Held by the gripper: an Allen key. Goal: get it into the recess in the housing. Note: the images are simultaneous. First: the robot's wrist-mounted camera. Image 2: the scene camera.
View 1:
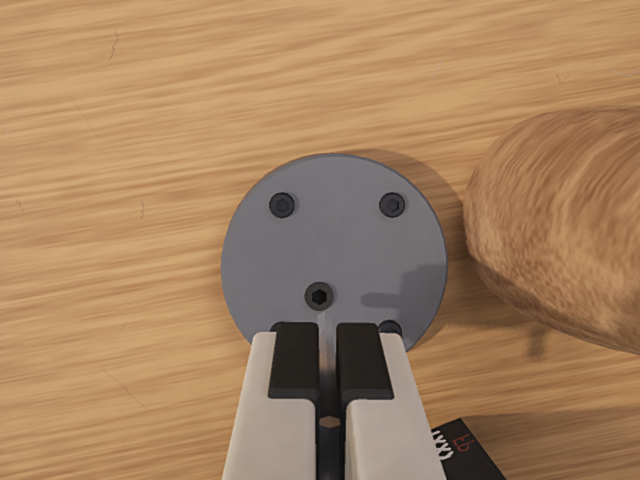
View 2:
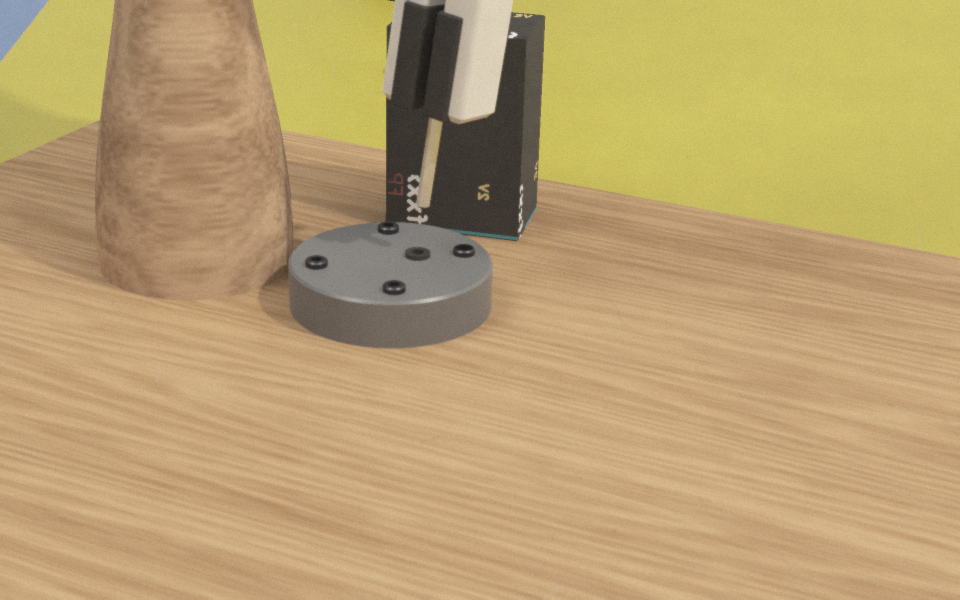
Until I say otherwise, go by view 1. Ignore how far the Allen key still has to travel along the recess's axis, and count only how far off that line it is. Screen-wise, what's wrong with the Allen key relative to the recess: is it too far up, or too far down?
It's too far down on the screen.
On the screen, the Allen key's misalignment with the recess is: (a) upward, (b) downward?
(b) downward
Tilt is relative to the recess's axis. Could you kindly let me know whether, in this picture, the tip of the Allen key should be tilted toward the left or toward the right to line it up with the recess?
The tip should be tilted toward the left.
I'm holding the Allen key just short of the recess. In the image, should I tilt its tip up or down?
Down
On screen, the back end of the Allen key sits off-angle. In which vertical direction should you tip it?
Up
